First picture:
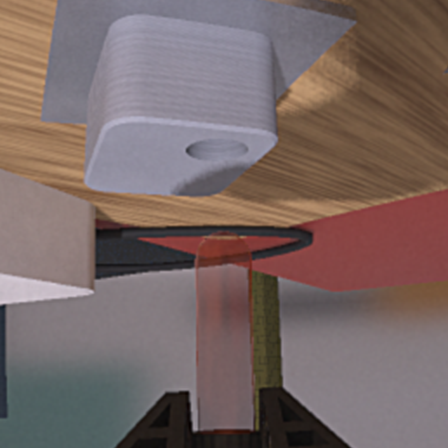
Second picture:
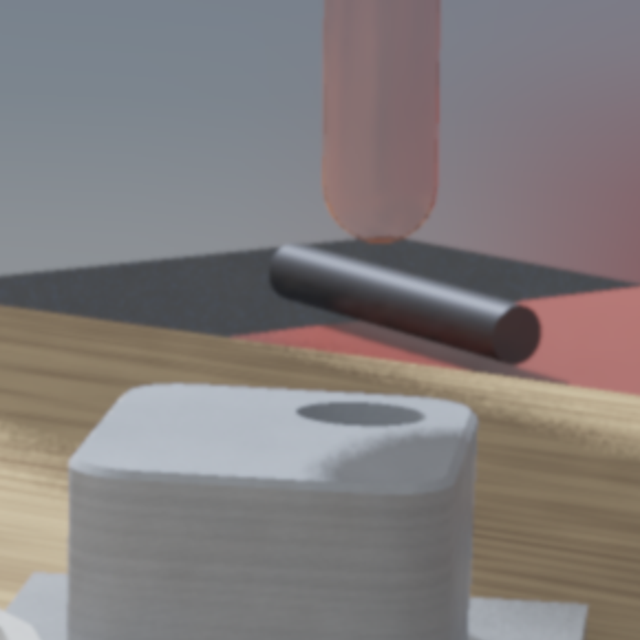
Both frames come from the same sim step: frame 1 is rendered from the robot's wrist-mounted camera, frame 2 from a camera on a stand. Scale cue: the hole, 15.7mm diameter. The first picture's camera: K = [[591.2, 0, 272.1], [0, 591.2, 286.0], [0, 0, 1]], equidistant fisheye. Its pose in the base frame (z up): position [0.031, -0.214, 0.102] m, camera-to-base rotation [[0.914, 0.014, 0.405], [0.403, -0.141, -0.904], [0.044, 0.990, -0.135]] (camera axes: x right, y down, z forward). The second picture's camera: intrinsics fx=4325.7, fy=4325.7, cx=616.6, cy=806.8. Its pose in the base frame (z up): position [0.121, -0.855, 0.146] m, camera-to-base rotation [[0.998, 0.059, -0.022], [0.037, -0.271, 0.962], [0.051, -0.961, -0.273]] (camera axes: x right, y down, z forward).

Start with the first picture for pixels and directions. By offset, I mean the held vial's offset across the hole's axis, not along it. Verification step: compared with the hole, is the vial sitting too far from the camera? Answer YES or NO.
YES
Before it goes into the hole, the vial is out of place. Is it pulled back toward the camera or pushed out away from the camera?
Pushed out
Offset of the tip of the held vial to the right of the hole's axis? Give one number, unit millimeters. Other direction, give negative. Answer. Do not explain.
1
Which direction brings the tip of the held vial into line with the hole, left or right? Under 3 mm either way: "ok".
ok
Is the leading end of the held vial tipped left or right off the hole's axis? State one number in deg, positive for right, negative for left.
1
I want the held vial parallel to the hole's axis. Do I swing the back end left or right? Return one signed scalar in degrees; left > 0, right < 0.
-1
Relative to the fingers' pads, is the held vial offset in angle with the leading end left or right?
right
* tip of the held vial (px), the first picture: (223, 232)
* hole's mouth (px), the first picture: (217, 150)
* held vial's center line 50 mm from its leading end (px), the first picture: (226, 439)
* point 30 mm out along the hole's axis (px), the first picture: (219, 268)
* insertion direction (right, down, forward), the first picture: [-0.04, -0.99, 0.13]
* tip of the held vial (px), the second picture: (379, 241)
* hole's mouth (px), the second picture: (361, 414)
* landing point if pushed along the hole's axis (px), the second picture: (373, 416)
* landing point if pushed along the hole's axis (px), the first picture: (221, 152)
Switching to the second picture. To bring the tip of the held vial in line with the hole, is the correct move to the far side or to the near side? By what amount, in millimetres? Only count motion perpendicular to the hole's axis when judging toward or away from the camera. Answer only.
far side, 1 mm
